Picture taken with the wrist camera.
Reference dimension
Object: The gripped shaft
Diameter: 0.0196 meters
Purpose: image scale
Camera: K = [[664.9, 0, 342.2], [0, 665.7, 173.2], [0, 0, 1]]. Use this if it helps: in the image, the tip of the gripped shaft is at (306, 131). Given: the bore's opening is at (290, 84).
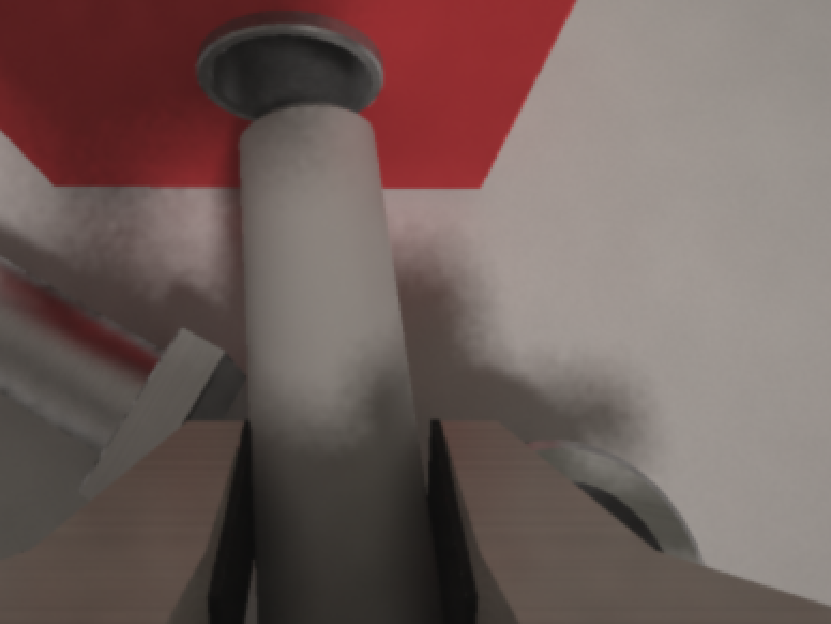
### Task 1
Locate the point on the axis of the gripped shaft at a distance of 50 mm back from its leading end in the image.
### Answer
(341, 513)
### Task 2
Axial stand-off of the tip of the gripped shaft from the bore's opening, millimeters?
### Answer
2.0 mm
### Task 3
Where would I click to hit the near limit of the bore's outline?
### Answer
(290, 38)
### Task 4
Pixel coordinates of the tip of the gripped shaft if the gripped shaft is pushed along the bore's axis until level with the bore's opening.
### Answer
(306, 119)
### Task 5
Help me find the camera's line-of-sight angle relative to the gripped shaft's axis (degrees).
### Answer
59°
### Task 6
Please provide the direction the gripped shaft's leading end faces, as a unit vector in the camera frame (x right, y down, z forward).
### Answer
[-0.10, -0.89, 0.45]
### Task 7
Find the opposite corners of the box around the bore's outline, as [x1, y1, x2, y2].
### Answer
[212, 38, 366, 121]
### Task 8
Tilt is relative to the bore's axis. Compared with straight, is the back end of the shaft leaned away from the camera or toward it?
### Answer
Toward the camera
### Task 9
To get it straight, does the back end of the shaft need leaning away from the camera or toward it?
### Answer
Away from the camera
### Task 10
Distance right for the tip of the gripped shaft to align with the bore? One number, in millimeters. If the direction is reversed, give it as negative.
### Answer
-2.4
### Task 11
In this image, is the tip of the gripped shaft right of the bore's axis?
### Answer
yes
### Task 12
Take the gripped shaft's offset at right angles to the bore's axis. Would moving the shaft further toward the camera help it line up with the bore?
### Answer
Yes
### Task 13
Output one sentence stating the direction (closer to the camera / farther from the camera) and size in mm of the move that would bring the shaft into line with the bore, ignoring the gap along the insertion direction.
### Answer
Move it 9.5 mm closer to the camera.
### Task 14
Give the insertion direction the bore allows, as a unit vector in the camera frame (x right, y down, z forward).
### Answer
[0.00, -0.91, 0.41]
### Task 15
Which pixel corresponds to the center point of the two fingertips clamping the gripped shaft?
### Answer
(342, 472)
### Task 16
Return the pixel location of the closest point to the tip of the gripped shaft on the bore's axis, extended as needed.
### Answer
(290, 96)
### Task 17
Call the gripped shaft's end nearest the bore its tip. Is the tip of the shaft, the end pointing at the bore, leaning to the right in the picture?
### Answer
No
